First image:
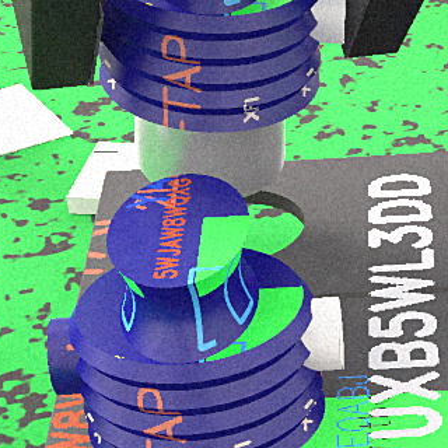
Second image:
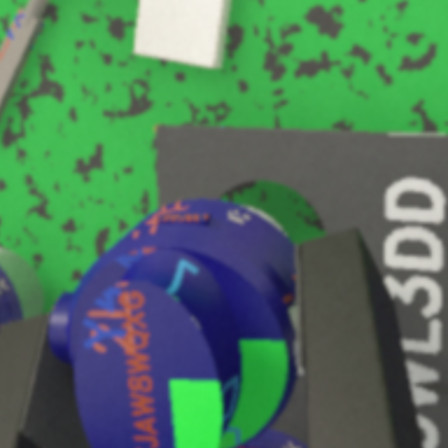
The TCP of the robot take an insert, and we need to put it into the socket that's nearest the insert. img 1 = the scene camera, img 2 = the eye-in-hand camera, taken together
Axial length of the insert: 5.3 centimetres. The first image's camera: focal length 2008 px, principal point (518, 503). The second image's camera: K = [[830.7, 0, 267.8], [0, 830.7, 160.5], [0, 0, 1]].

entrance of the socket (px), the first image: (228, 226)
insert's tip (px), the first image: (210, 161)
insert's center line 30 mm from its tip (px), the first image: (210, 15)
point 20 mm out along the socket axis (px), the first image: (215, 130)
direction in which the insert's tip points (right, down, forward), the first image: [-0.10, 0.74, 0.66]
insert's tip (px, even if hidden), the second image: (234, 265)
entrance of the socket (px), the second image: (264, 245)
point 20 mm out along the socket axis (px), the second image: (231, 269)
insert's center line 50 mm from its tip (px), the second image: (154, 385)
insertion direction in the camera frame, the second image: [0.32, -0.15, 0.93]
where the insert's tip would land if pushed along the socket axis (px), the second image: (257, 248)
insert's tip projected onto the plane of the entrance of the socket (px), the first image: (220, 229)
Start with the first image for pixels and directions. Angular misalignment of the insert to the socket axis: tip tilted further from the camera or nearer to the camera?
further
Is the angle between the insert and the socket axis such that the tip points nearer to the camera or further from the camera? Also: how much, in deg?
further, 5.7°
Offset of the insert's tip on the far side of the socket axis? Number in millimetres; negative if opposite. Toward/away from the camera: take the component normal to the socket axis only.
-0.8
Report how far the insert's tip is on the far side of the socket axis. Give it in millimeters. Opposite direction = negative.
-0.8
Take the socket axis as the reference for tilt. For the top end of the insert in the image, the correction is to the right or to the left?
left
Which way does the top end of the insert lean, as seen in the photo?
Right
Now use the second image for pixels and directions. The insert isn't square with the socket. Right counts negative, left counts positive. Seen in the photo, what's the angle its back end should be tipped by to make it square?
7.5°
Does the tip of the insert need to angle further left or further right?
Further right
